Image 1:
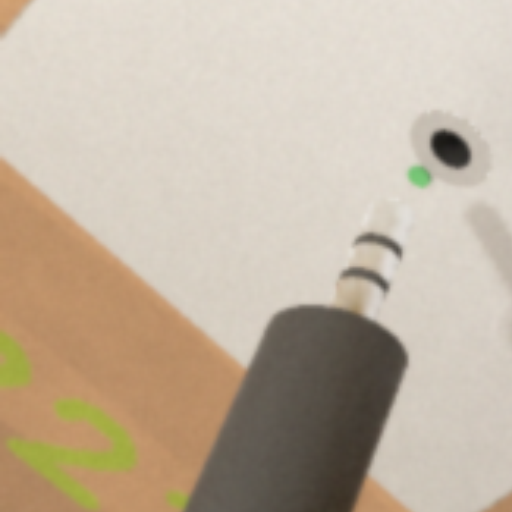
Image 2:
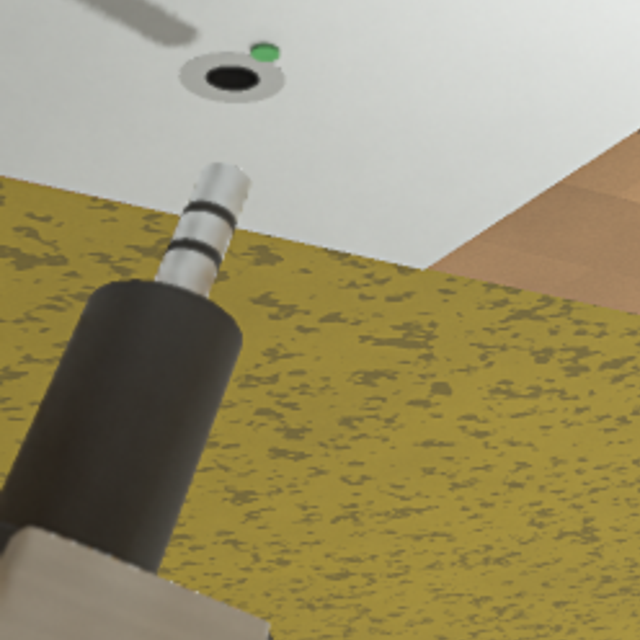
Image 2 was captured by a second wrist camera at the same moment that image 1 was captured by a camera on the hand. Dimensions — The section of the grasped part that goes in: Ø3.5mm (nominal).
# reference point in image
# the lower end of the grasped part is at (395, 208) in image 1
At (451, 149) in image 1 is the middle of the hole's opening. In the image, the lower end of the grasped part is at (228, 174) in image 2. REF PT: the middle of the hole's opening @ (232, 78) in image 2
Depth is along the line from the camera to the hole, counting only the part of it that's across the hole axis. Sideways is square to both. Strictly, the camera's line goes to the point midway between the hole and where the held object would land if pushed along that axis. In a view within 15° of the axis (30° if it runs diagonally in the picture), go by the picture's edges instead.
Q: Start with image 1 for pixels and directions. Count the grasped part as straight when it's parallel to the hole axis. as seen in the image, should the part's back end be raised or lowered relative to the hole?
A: it should be raised.

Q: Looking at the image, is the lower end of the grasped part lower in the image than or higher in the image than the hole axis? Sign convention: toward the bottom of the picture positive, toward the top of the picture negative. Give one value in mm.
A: 0.7

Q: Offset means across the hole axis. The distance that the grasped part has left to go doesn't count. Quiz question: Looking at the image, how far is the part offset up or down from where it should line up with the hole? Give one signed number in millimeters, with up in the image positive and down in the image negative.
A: -0.7 mm

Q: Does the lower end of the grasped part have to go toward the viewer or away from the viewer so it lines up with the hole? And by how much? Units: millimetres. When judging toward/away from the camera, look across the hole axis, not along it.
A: 0.6 mm toward

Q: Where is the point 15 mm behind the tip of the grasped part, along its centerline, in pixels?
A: (334, 357)

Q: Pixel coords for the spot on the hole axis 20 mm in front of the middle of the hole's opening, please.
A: (303, 274)

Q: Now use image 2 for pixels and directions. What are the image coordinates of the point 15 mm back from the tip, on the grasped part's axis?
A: (160, 337)

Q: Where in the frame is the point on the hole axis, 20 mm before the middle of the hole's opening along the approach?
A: (235, 321)

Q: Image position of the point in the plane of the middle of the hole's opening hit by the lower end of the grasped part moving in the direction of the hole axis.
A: (227, 72)

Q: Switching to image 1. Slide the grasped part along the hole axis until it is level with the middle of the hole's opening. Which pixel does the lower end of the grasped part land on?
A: (453, 158)
